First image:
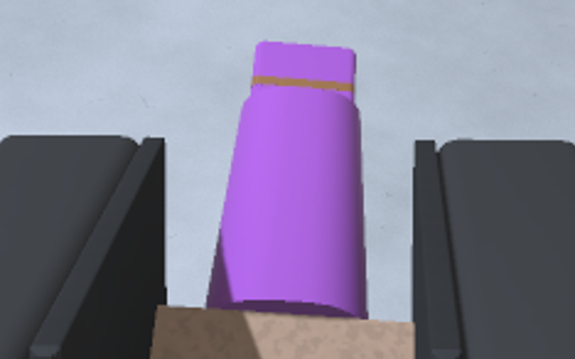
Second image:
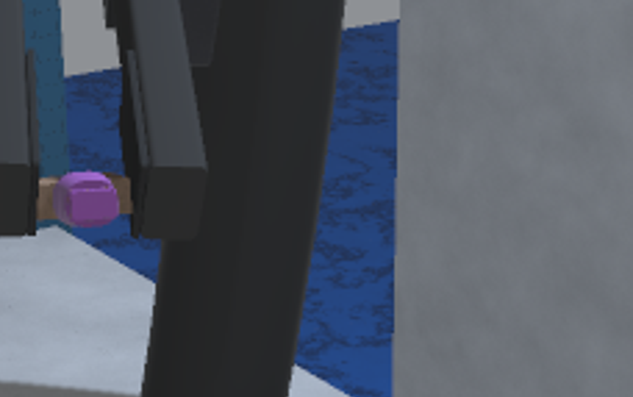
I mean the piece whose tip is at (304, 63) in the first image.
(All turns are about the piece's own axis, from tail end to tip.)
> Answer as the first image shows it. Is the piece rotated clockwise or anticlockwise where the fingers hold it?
clockwise
